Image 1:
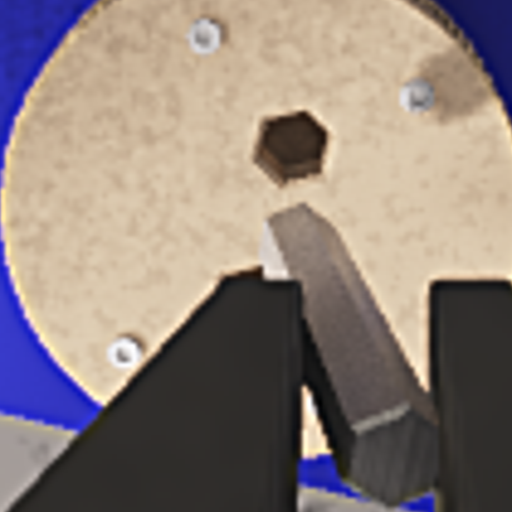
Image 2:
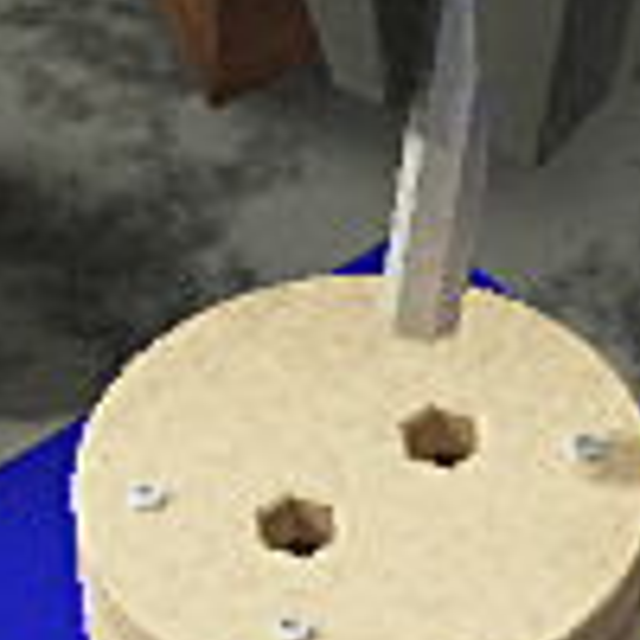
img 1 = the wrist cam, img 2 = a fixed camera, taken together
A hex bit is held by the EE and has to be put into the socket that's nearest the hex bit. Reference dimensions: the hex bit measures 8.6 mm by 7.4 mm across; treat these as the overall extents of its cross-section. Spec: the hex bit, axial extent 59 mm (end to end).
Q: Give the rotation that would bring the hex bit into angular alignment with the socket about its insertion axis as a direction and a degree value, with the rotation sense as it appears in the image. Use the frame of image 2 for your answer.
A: clockwise 6 deg
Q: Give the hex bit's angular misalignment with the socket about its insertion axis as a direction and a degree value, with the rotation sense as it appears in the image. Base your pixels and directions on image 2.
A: anticlockwise 6 deg
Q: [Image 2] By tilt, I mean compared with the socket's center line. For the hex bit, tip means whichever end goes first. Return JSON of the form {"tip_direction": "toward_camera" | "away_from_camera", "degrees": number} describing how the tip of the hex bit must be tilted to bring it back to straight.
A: {"tip_direction": "toward_camera", "degrees": 2}
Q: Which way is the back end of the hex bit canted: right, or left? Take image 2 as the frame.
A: It's canted right.
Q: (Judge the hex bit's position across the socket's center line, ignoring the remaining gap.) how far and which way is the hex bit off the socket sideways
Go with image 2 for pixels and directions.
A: 2 mm left
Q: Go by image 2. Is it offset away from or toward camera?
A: Toward
